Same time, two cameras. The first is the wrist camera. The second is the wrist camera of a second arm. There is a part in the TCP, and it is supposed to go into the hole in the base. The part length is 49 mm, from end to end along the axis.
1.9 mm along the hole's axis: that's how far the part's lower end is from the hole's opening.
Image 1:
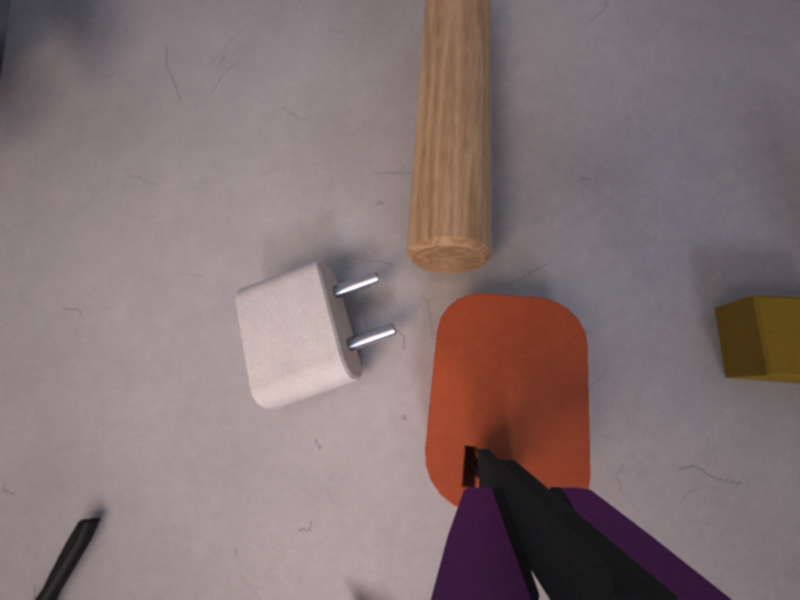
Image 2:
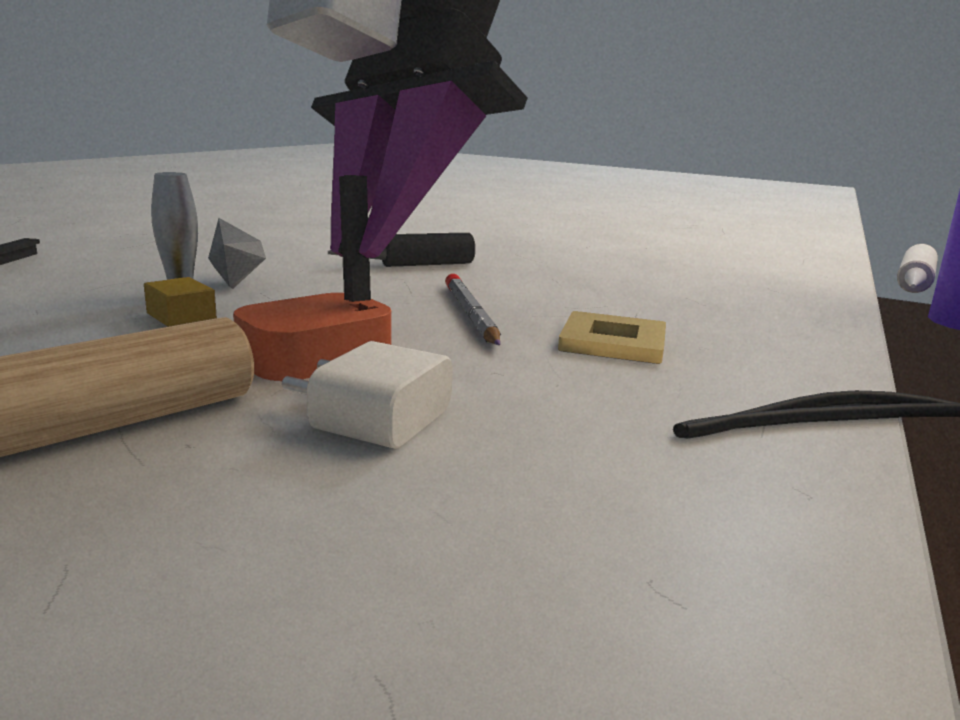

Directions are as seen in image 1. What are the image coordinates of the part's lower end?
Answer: (496, 468)
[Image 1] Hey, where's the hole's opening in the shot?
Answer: (483, 468)
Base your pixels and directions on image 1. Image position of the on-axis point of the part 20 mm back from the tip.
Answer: (527, 502)
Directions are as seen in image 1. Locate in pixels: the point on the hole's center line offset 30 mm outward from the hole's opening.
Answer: (498, 506)
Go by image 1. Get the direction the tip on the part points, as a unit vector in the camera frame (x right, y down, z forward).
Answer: [0.00, 0.19, 0.98]
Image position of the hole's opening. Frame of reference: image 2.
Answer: (360, 306)
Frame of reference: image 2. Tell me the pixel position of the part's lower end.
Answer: (354, 300)
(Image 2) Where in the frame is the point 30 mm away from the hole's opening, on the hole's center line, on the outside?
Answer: (360, 231)
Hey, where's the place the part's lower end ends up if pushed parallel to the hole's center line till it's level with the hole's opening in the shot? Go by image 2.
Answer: (355, 305)
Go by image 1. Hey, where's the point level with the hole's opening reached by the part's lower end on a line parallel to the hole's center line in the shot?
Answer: (495, 467)
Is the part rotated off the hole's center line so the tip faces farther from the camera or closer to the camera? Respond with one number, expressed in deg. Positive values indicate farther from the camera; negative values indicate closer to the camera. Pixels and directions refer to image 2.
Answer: -10
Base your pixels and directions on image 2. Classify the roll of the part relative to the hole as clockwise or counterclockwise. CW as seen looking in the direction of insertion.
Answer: counterclockwise
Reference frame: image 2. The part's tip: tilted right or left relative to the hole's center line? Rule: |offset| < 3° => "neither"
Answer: neither
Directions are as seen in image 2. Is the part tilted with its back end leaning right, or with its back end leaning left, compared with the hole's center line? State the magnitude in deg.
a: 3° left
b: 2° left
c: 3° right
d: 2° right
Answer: b
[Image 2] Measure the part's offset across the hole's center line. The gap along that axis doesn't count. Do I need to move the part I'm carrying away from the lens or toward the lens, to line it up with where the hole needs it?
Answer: I need to move it toward the lens.
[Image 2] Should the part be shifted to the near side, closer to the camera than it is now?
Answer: Yes
